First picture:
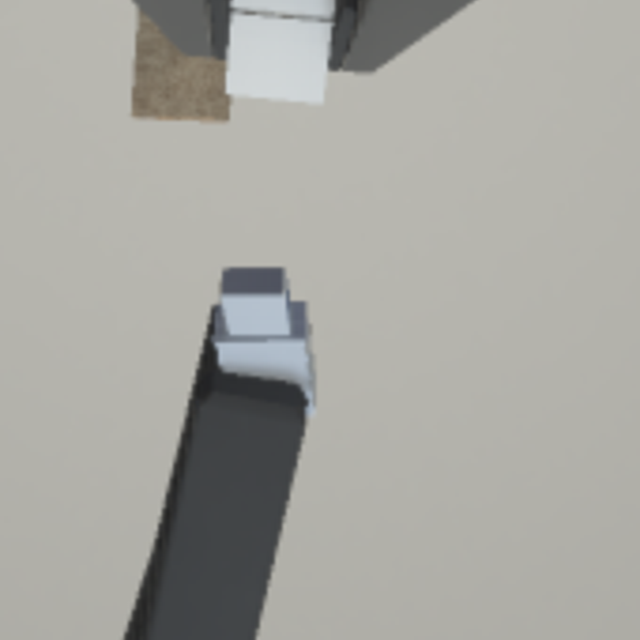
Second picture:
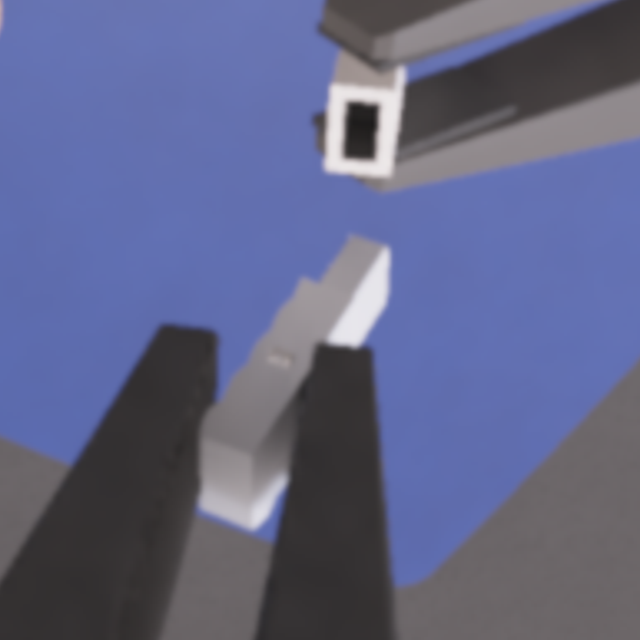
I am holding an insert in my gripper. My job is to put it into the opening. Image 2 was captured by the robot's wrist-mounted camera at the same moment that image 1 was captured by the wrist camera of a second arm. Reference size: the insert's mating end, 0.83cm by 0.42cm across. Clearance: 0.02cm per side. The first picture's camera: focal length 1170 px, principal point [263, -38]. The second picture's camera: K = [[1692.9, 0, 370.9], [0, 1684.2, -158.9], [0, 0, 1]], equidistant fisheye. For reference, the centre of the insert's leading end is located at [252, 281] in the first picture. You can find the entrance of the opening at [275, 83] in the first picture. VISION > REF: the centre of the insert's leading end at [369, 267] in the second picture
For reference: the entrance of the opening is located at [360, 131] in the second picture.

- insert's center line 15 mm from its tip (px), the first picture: [264, 341]
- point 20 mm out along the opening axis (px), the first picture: [262, 219]
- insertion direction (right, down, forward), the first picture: [0.08, -0.91, -0.41]
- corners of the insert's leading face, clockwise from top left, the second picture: [352, 234], [388, 246], [385, 300], [350, 288]
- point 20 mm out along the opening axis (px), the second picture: [343, 227]
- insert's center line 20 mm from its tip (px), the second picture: [281, 399]
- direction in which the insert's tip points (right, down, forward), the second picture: [0.41, -0.45, 0.79]
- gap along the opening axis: 27.3 mm
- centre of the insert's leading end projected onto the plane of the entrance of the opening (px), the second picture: [389, 131]
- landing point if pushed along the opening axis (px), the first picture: [270, 97]
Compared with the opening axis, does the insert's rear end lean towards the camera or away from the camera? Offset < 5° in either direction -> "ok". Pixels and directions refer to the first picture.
away
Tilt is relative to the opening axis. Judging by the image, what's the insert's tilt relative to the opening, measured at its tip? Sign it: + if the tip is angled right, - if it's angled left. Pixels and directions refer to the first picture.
-8.9°
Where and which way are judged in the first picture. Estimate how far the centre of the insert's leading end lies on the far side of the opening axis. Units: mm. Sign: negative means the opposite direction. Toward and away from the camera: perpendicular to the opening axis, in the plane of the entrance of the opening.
-3.3
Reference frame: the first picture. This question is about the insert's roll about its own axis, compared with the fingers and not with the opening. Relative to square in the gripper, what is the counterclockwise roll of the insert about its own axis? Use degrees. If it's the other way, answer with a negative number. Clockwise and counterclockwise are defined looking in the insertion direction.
0.9
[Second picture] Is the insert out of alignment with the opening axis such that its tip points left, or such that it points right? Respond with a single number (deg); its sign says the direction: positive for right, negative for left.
18.1
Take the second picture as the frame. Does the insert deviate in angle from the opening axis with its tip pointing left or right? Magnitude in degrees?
18.1° right
